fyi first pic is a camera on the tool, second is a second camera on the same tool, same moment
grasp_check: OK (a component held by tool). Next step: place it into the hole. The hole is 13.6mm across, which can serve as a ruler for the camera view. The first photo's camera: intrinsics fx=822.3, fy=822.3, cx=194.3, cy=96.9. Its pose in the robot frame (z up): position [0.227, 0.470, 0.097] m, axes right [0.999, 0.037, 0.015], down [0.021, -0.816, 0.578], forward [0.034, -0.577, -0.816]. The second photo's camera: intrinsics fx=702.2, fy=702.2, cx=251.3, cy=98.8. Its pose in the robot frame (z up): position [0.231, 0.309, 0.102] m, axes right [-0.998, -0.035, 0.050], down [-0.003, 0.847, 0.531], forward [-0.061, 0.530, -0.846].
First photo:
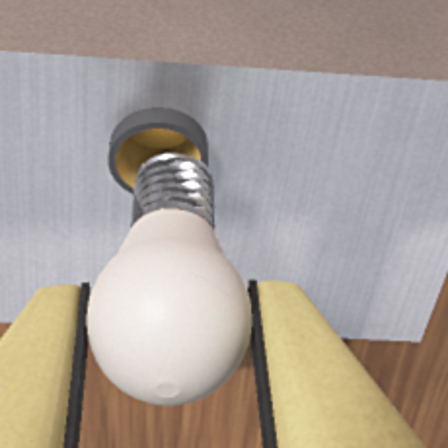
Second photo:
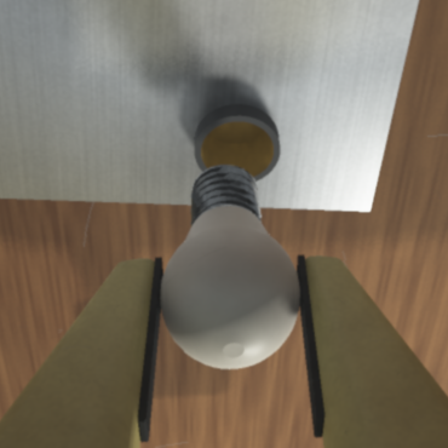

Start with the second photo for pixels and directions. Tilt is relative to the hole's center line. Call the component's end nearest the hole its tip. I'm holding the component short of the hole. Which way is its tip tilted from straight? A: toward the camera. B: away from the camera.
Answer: B
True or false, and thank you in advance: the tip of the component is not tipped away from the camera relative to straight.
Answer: False
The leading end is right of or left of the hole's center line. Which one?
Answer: left
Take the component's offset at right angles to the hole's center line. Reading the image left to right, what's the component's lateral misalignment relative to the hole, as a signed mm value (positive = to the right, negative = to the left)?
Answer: -2.7 mm
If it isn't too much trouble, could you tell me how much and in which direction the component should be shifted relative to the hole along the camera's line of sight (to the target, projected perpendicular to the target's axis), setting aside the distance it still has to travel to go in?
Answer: 2.7 mm toward the camera
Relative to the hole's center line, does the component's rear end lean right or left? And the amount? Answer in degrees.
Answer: right, 1°
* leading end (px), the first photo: [174, 180]
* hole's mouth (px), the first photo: [158, 162]
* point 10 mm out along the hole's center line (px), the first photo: [157, 205]
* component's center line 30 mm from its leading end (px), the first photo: [168, 351]
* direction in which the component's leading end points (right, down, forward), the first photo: [0.00, -0.60, 0.80]
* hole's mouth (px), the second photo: [237, 151]
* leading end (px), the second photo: [224, 189]
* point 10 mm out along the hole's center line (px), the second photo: [239, 186]
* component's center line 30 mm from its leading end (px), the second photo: [231, 320]
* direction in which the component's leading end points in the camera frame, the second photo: [-0.07, -0.50, 0.86]
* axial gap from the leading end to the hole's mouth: 7.6 mm
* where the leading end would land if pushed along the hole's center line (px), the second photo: [223, 164]
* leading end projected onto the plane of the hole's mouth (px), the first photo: [174, 149]
